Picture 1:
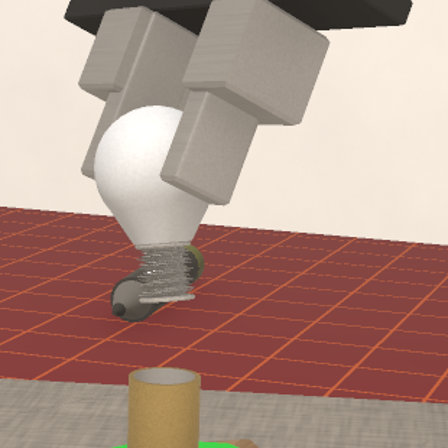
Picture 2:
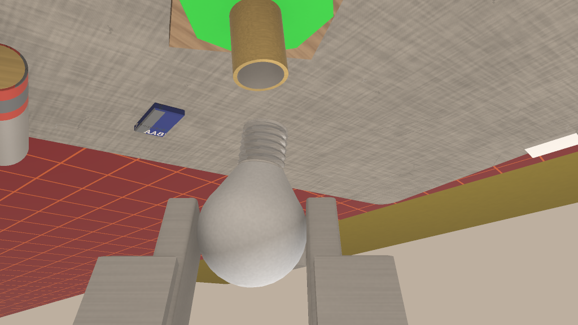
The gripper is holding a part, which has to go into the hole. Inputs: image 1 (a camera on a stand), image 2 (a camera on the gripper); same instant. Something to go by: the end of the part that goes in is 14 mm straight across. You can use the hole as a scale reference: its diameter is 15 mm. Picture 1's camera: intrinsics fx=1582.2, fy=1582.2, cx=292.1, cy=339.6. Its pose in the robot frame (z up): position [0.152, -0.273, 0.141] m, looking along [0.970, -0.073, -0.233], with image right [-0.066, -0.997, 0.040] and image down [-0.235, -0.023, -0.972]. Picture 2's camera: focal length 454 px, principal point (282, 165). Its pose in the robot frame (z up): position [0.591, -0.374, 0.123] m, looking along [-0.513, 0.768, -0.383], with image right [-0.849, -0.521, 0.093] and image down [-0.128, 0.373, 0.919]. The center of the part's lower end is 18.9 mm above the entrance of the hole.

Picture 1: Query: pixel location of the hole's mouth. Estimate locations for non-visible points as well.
(164, 376)

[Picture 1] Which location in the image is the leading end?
(167, 300)

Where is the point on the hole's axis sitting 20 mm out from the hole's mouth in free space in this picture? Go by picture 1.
(166, 296)

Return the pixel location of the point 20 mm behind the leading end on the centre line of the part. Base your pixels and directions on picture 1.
(160, 217)

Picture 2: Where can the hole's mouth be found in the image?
(260, 76)

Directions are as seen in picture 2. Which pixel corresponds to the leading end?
(266, 128)

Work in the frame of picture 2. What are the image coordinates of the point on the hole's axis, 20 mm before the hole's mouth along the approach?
(265, 132)

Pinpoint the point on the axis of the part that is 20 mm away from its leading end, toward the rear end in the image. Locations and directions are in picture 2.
(257, 190)

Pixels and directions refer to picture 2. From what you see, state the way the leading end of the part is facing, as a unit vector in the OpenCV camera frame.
[0.10, -0.92, 0.39]

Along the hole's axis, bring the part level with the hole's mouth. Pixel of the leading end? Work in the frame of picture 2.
(261, 75)

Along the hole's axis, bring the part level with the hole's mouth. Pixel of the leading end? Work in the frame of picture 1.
(165, 376)

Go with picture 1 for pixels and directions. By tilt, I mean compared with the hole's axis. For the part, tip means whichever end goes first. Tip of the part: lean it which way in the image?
Left

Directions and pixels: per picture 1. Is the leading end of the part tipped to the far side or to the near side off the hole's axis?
Near side

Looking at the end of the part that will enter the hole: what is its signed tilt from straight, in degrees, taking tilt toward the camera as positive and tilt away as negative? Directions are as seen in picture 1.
9.8°

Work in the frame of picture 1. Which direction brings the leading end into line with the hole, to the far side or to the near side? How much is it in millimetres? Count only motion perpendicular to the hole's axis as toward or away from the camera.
0.0 mm

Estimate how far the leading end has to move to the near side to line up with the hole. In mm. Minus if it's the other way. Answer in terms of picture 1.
0.0

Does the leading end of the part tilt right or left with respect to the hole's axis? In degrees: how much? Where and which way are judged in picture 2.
11.3° right
